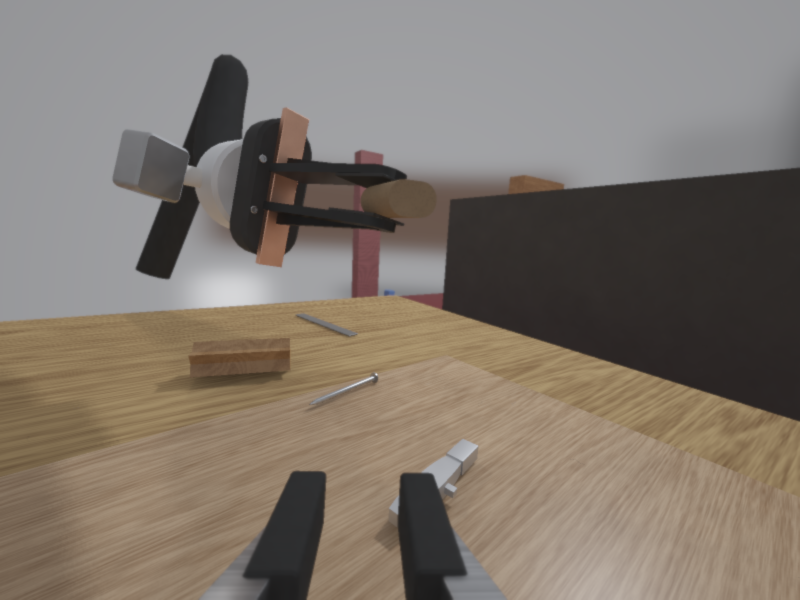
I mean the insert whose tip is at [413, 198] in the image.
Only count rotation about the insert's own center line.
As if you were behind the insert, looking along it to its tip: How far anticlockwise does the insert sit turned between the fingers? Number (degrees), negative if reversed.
-11
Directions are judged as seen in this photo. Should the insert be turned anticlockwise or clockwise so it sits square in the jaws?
clockwise
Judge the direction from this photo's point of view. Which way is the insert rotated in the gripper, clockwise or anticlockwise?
anticlockwise
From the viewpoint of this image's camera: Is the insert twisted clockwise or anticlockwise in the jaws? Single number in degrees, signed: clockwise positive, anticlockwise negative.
-11
